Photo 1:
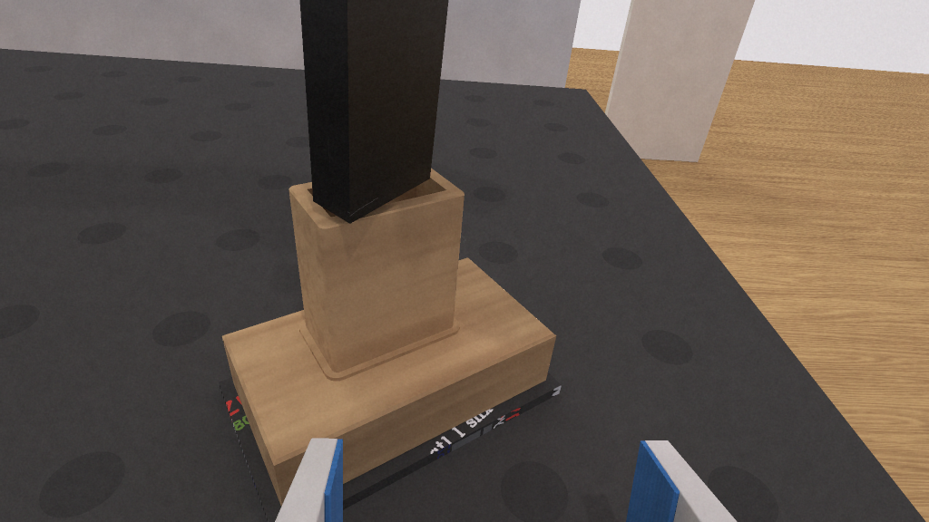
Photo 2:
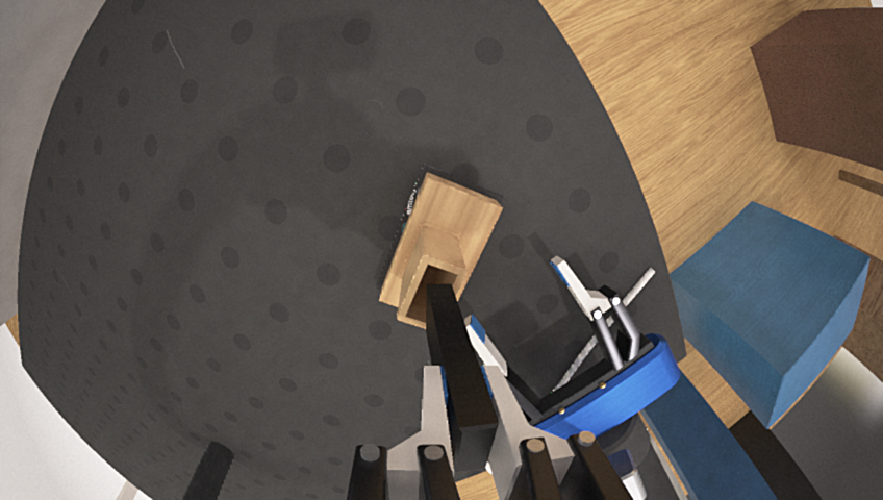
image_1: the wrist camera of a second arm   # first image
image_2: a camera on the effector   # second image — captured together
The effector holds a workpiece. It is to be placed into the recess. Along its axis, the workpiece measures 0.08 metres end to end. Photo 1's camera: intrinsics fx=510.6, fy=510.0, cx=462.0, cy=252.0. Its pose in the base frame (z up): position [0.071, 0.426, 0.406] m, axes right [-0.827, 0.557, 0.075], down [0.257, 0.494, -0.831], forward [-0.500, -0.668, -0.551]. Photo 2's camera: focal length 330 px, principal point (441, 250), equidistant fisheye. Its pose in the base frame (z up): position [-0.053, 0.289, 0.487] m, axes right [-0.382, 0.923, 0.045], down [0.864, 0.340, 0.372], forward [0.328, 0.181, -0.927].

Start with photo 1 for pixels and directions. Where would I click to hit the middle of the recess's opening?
(378, 189)
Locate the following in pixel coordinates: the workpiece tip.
(374, 192)
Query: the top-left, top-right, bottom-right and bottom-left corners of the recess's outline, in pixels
(306, 189), (417, 167), (446, 190), (330, 217)
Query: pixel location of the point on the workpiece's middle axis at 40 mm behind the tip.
(379, 16)
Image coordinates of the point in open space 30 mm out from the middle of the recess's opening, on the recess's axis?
(376, 66)
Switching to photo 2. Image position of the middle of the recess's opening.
(430, 296)
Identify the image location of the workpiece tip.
(437, 307)
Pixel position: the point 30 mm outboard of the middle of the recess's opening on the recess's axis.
(432, 332)
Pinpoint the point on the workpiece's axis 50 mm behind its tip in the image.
(456, 383)
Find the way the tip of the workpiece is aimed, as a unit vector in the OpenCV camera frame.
[-0.15, -0.42, 0.90]
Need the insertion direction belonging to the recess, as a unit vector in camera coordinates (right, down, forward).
[-0.04, -0.37, 0.93]
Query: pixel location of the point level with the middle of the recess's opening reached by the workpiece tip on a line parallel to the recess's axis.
(437, 304)
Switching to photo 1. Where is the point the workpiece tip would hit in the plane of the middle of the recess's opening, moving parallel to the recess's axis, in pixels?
(375, 200)
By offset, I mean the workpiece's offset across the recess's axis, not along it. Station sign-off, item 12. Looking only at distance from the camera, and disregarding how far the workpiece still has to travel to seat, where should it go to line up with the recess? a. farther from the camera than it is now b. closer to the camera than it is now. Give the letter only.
a
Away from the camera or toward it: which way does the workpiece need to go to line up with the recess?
away
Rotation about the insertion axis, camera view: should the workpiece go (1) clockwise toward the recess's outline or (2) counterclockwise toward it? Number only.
1
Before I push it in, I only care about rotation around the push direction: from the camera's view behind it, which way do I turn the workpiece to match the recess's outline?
Clockwise
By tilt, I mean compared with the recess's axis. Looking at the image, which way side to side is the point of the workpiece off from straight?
Left
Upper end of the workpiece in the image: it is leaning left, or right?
right
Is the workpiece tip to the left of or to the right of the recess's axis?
Left
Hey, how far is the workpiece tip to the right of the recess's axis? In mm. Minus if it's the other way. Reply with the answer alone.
-1
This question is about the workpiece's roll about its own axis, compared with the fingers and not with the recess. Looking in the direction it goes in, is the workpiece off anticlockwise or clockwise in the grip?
anticlockwise
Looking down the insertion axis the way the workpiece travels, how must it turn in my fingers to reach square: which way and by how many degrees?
Clockwise, 2 degrees
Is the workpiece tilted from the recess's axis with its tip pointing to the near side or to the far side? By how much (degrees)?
Far side, 6°
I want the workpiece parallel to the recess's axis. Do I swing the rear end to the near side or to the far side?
Far side
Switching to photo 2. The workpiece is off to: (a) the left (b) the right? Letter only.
b
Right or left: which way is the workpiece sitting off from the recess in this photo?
right
